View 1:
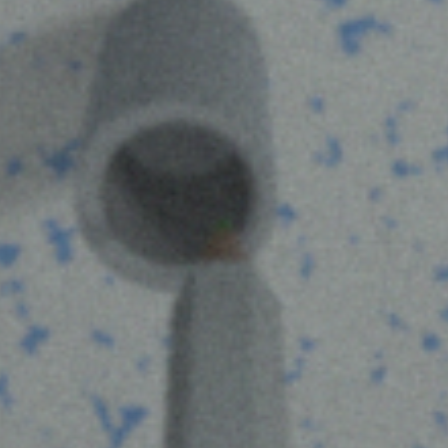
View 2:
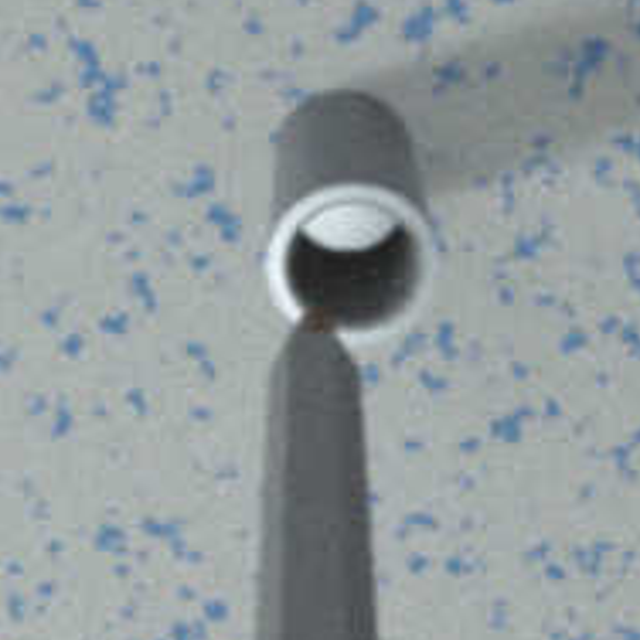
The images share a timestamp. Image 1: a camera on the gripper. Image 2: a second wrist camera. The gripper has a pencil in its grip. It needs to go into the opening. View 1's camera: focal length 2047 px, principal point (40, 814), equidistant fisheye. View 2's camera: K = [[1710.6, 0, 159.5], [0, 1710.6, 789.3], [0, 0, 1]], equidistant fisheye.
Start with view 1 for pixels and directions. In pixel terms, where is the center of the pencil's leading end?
(224, 224)
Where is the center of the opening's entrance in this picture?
(175, 199)
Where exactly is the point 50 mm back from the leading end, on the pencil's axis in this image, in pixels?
(226, 422)
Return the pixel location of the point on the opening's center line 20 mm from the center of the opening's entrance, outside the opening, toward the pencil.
(171, 261)
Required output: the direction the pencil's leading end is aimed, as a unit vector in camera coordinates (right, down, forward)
[0.08, -0.59, 0.80]
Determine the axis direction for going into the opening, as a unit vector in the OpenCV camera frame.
[0.08, -0.59, 0.80]
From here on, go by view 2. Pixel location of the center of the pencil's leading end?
(313, 302)
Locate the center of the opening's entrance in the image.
(353, 266)
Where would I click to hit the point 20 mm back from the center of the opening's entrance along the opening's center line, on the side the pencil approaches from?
(357, 318)
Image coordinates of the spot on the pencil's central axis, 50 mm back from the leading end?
(315, 469)
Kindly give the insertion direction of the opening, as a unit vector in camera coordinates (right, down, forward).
[0.08, -0.59, 0.80]
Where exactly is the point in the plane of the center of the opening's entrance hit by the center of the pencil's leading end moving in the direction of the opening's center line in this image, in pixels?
(313, 273)
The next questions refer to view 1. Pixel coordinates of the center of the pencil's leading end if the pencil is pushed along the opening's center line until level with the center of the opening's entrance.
(223, 190)
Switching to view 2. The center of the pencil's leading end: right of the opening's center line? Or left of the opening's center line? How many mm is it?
Left, 5.4 mm
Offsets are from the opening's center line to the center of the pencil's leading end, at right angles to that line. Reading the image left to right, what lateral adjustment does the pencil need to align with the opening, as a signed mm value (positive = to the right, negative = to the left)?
+5.4 mm
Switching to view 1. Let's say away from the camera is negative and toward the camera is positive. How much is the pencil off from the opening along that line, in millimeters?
+1.2 mm
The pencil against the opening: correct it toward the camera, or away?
away
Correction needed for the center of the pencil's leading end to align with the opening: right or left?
Left
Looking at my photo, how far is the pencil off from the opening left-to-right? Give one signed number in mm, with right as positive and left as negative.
+5.4 mm
